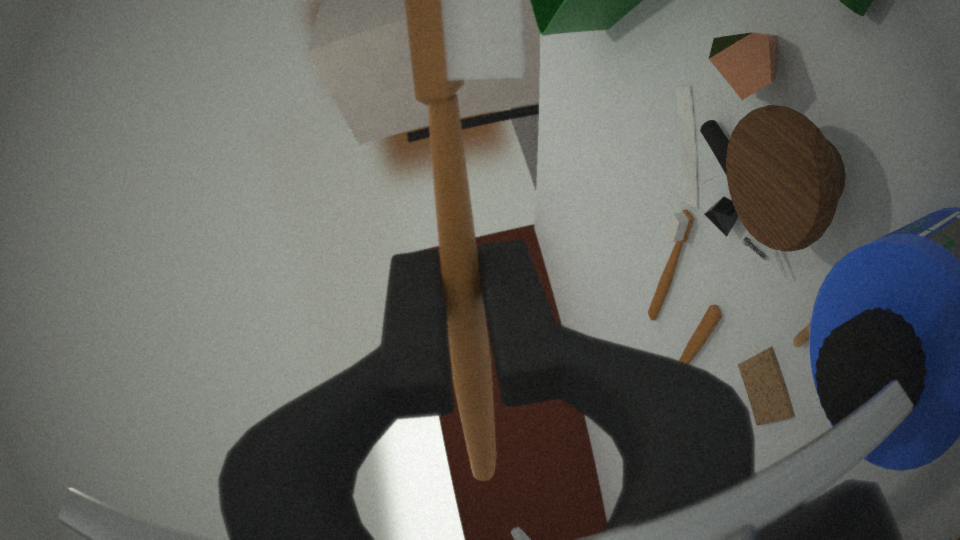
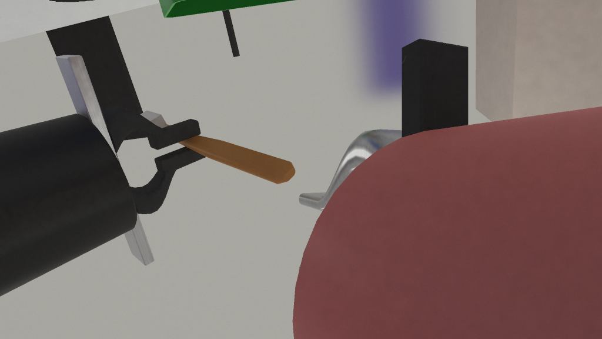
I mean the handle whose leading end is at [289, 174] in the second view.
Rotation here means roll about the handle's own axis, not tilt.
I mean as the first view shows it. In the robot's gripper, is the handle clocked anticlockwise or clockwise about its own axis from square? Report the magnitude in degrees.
Clockwise, 15°
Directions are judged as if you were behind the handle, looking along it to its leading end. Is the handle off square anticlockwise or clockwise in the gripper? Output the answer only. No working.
Clockwise
